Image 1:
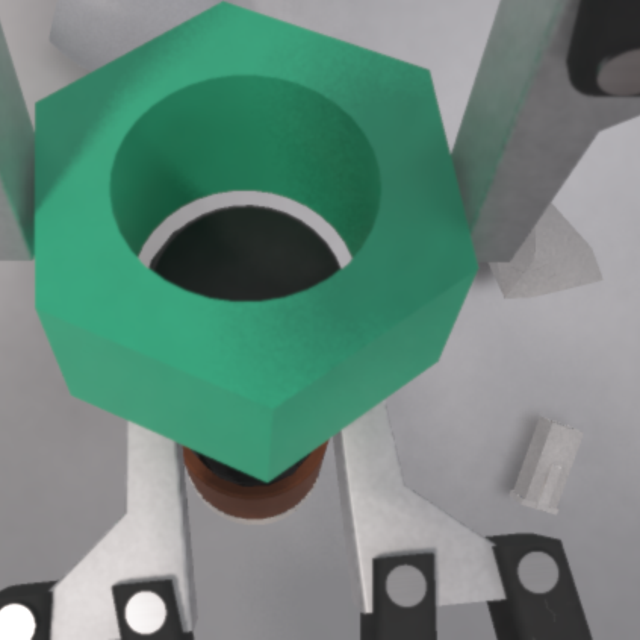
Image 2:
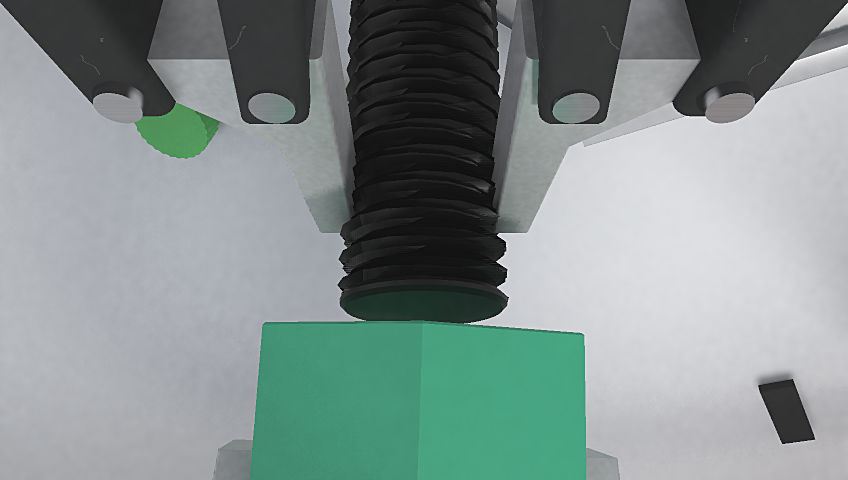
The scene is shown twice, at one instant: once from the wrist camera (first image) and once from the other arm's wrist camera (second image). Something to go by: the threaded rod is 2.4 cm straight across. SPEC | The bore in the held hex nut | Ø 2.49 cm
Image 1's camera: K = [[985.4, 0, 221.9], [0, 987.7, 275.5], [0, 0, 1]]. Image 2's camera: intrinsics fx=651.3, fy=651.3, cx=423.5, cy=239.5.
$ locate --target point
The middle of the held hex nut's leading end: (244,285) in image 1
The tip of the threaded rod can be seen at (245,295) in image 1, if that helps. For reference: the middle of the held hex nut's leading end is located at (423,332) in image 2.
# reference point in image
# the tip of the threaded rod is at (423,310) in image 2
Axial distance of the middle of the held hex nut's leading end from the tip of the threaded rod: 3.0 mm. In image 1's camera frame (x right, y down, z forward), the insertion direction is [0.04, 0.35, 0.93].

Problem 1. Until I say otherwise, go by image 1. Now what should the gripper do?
Swing the held hex nut's rear end 8° to the near side, pivoting on its leading end. Then slide it straight on.
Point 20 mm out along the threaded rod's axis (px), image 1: (241,223)
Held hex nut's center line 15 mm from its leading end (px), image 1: (244,212)
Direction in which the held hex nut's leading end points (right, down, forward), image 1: [0.02, 0.48, 0.88]
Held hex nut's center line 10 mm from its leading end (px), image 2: (420,408)
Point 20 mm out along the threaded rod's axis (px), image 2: (423,464)
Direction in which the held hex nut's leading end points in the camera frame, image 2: [0.03, -0.98, 0.20]
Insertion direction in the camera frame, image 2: [0.00, -0.95, 0.32]
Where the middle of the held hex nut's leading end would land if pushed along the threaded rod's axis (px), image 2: (423,310)
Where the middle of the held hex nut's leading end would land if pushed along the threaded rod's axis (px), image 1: (245,295)
